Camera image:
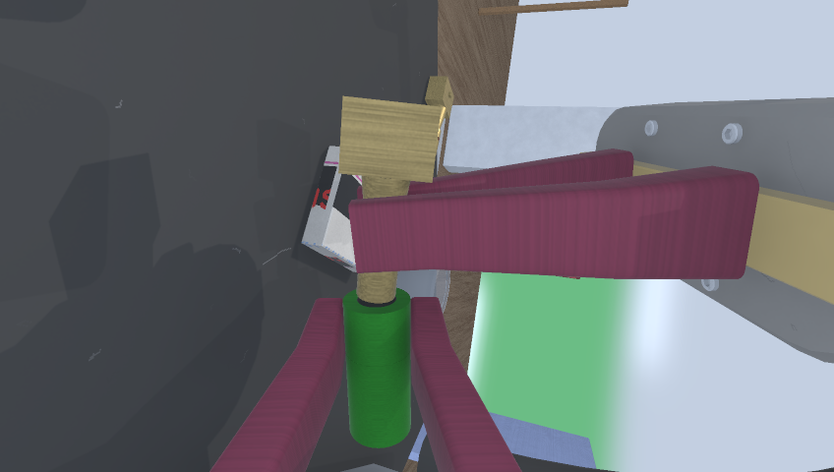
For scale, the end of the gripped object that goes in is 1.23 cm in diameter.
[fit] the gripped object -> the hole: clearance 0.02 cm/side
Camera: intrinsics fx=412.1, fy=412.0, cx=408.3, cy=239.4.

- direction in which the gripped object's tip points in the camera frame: [-0.10, 0.96, 0.27]
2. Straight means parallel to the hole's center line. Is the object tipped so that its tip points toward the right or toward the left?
Its tip points toward the left.
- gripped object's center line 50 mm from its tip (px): (390, 132)
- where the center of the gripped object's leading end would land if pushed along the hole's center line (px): (376, 302)
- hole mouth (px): (376, 298)
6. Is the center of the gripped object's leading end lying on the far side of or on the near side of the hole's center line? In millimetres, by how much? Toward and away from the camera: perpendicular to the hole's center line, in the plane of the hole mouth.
near side, 2 mm
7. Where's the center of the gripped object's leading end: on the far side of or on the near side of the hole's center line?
near side
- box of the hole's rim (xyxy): [357, 290, 396, 307]
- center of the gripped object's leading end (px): (375, 295)
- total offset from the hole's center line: 2 mm
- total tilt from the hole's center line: 6°
